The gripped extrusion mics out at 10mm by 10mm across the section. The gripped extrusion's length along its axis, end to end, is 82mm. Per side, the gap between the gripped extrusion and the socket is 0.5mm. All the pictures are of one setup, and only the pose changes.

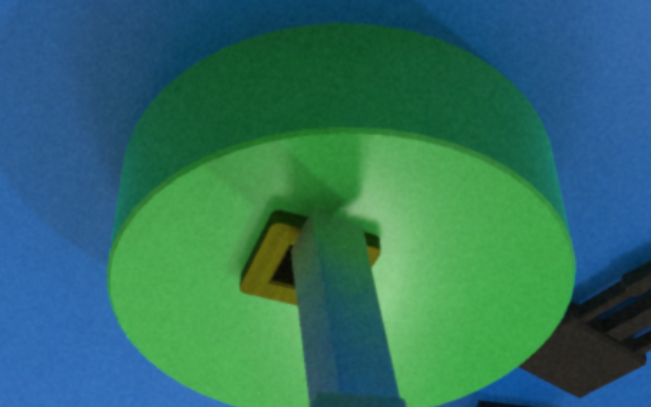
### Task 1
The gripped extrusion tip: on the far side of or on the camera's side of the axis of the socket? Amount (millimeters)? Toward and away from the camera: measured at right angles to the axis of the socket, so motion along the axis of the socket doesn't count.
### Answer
Camera's side, 10.7 mm
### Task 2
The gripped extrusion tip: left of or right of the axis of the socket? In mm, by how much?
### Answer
Right, 3.4 mm
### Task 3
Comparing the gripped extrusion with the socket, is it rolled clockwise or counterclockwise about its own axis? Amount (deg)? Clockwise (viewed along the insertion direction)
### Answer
Clockwise, 4°
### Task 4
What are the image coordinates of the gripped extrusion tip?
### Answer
(326, 239)
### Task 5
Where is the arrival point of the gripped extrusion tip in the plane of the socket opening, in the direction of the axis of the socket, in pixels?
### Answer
(326, 233)

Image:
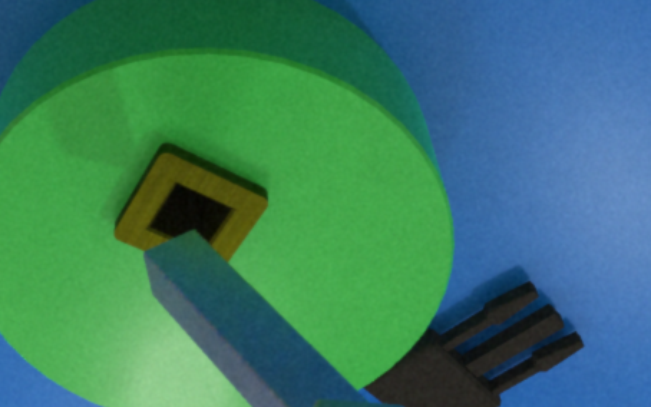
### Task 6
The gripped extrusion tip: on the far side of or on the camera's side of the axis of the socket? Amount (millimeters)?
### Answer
Camera's side, 1.2 mm
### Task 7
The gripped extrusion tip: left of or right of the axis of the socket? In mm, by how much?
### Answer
Left, 2.5 mm
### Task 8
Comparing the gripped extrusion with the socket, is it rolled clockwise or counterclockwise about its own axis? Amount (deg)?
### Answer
Counterclockwise, 35°
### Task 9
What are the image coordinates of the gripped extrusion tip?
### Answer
(174, 263)
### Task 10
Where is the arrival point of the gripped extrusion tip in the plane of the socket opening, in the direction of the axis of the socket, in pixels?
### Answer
(176, 213)
